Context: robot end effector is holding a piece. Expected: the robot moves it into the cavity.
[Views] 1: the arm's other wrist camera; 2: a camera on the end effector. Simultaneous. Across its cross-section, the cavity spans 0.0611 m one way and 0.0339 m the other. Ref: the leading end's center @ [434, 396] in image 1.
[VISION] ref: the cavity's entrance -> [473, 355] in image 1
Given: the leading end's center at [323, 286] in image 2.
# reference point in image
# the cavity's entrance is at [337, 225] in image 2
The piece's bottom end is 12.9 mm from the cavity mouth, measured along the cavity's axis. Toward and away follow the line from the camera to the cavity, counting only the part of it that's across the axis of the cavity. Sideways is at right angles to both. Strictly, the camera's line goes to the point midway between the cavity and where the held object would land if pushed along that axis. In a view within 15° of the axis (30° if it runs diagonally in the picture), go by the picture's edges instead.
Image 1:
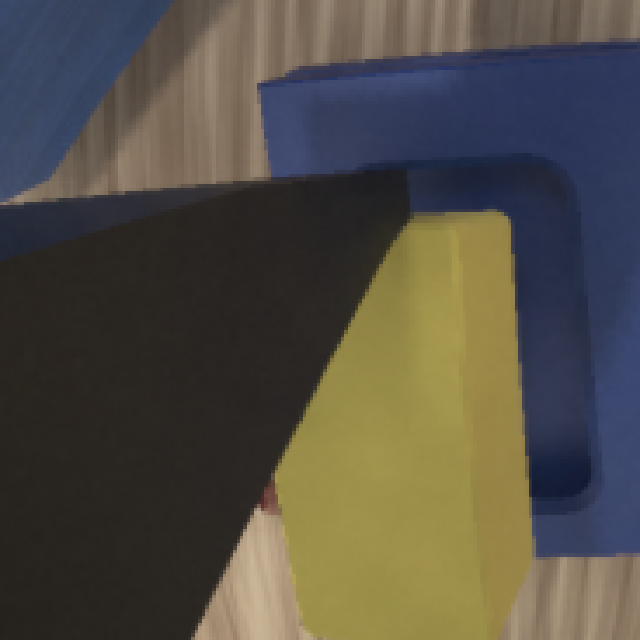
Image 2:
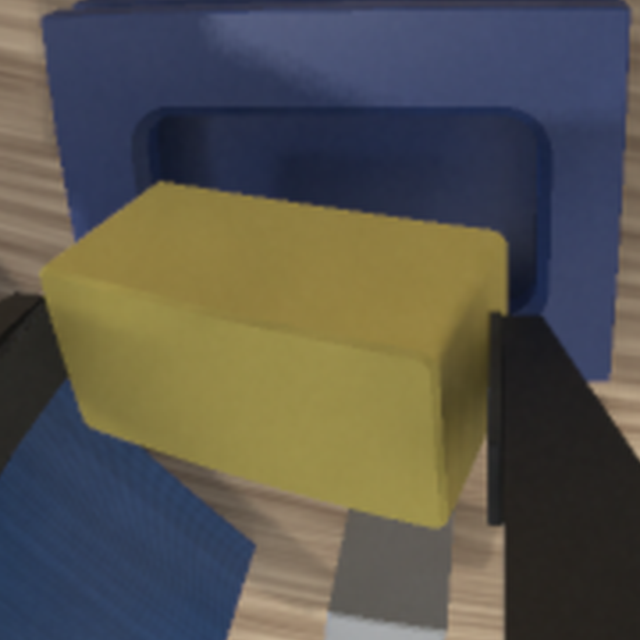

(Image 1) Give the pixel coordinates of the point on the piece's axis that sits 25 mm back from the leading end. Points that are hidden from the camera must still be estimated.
[372, 448]
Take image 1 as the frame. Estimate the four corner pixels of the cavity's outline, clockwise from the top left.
[342, 177], [562, 164], [594, 504], [406, 505]
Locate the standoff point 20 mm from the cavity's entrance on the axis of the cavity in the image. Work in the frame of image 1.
[449, 422]
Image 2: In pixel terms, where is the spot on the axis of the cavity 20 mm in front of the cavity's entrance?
[311, 288]
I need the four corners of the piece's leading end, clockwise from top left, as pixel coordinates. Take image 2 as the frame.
[159, 183], [502, 233], [503, 390], [187, 324]
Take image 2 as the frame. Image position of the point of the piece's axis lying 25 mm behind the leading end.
[234, 392]
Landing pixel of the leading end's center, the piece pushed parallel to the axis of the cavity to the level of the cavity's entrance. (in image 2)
[338, 246]
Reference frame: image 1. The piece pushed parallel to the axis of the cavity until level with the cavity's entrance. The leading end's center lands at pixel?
[451, 356]
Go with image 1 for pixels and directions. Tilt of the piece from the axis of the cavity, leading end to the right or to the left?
Right
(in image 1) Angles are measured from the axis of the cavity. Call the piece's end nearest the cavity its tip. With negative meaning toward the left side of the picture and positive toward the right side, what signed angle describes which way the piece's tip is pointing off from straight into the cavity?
+10°
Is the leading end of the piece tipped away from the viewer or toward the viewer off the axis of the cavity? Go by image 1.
Away
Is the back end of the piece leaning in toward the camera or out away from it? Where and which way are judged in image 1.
toward
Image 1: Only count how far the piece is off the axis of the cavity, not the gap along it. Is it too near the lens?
No
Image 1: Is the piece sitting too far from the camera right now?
Yes
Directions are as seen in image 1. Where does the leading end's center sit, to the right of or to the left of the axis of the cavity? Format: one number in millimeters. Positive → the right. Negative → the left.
-3.3
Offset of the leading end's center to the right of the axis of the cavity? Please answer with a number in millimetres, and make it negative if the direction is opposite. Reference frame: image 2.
1.4
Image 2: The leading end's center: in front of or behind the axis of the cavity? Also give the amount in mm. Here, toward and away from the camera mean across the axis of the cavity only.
Behind, 3.4 mm
